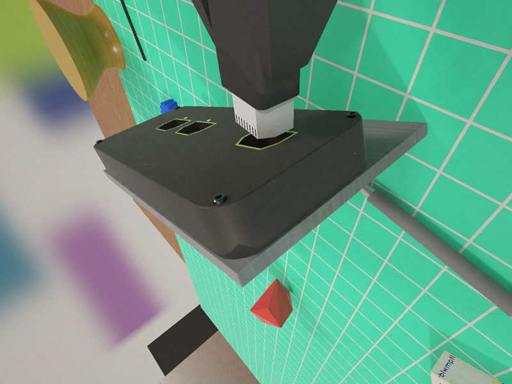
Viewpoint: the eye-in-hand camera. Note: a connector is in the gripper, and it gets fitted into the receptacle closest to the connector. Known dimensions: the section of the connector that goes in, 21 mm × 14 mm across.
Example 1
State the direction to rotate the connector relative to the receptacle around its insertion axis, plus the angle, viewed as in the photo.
counterclockwise, 7°

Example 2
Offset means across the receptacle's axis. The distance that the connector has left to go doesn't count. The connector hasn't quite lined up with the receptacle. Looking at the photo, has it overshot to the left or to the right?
It has overshot to the right.

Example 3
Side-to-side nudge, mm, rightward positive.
-1.1 mm

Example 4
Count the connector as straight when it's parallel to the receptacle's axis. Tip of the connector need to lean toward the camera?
Yes

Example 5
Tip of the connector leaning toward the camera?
No

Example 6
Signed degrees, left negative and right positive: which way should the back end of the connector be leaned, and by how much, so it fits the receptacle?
-10°
